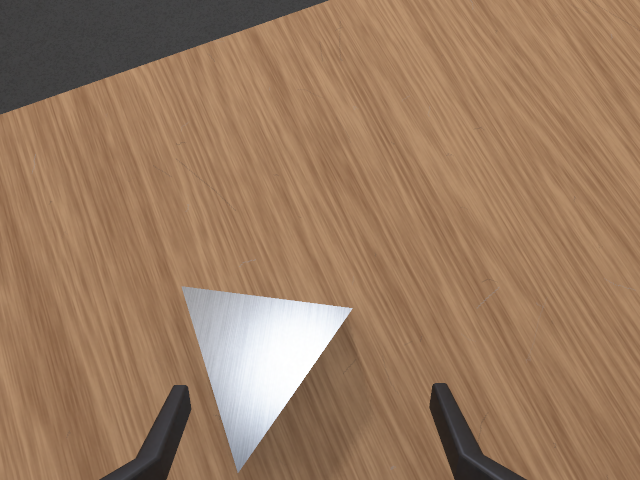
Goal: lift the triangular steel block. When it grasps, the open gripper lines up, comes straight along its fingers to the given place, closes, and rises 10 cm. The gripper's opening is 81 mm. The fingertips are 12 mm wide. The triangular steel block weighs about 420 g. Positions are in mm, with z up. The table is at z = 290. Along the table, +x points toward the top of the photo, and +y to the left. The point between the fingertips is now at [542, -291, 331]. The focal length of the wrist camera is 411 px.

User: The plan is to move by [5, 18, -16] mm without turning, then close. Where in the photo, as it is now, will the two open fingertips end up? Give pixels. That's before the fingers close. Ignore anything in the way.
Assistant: [155, 381] and [371, 379]

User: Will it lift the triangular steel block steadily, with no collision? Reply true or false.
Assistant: false

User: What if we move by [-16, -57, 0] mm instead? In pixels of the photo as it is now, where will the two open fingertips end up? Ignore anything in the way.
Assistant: [361, 452] and [606, 449]
